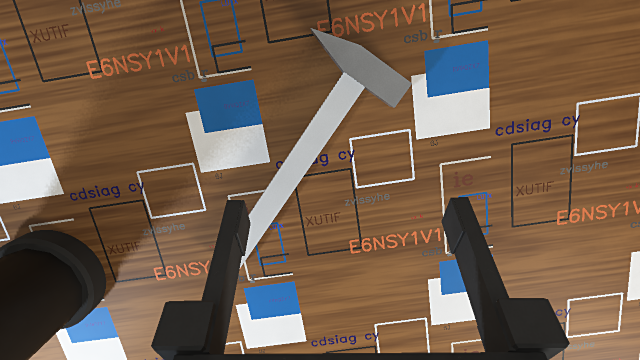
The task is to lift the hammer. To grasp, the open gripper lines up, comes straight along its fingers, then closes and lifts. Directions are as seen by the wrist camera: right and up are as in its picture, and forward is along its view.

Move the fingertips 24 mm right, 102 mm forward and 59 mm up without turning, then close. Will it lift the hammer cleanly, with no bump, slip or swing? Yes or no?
No

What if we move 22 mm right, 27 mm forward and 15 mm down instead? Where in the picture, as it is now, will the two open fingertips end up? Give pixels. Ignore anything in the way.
(298, 235) and (466, 233)
